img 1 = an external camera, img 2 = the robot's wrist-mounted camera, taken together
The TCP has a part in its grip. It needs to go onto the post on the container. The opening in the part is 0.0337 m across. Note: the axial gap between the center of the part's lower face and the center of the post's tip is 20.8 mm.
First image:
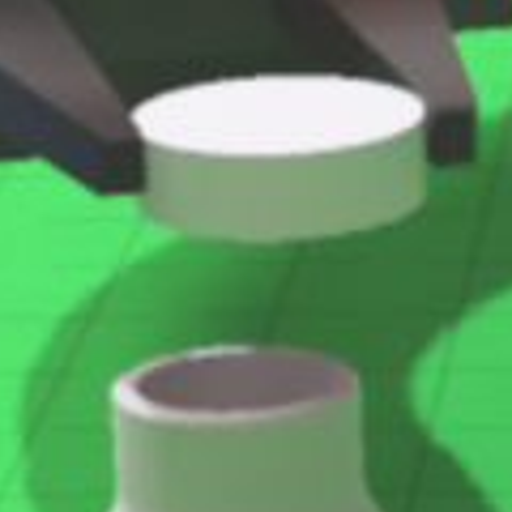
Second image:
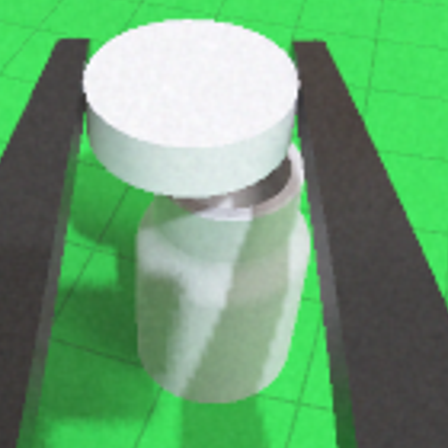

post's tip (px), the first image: [235, 381]
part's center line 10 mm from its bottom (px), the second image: [191, 84]
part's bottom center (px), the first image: [280, 200]
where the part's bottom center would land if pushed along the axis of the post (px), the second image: [187, 202]

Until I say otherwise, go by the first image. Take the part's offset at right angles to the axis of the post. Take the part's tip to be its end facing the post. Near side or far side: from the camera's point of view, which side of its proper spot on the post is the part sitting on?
Far side

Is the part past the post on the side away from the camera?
Yes
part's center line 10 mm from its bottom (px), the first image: [277, 126]

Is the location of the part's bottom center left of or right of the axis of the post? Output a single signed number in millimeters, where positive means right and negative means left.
7.1

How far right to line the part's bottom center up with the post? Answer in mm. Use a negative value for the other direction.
-7.1
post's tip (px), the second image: [229, 164]
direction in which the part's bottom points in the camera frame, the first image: [0.04, 0.93, 0.36]
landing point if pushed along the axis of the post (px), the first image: [287, 350]
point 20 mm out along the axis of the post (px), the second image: [235, 92]
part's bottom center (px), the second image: [189, 126]
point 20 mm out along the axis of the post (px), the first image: [228, 234]

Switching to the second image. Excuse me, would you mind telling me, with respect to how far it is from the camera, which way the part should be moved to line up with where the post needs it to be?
Farther from the camera

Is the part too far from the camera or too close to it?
Too close to the camera, by 12.1 mm.
